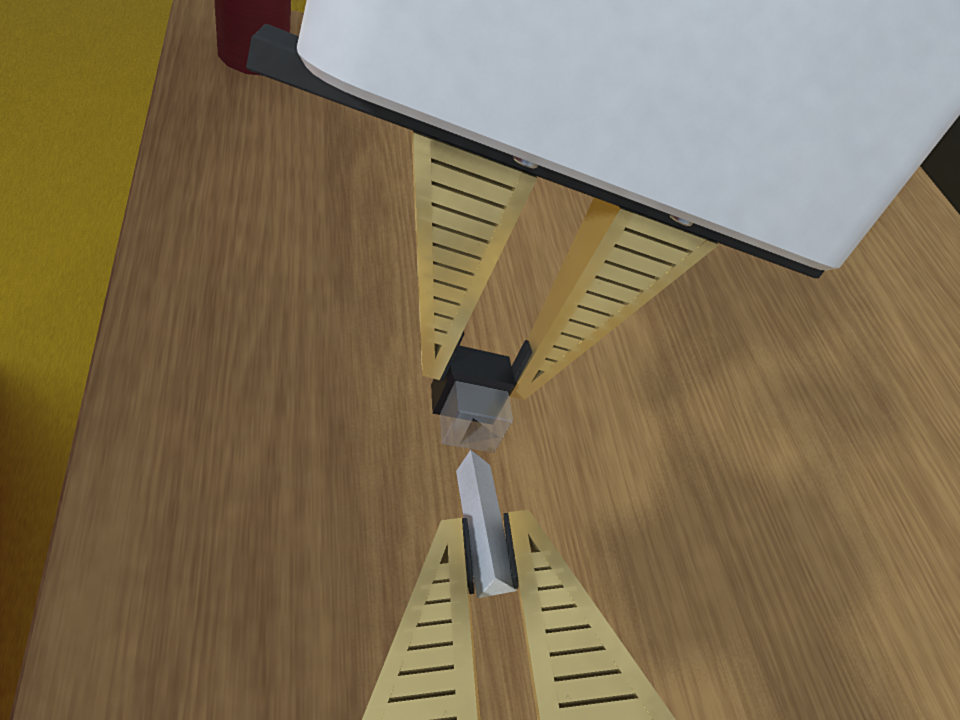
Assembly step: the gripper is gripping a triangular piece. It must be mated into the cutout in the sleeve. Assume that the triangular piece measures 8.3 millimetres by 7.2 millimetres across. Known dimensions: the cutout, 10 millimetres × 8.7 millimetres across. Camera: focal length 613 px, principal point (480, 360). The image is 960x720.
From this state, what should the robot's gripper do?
Swing the triangular piece's back end 4 degrees to the left, pivoting on its tip. Twist it 5 degrees anticlockwise, as seen from its back end. Shift the triangular piece 1.9 mm to the right and 2.6 mm nearer to the camera. Then guide it straight in.
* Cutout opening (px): (477, 433)
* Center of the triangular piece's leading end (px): (472, 461)
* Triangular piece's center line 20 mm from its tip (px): (486, 535)
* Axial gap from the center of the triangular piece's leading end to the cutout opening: 6.4 mm
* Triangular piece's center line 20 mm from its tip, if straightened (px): (480, 534)
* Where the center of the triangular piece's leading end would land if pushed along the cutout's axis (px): (470, 441)
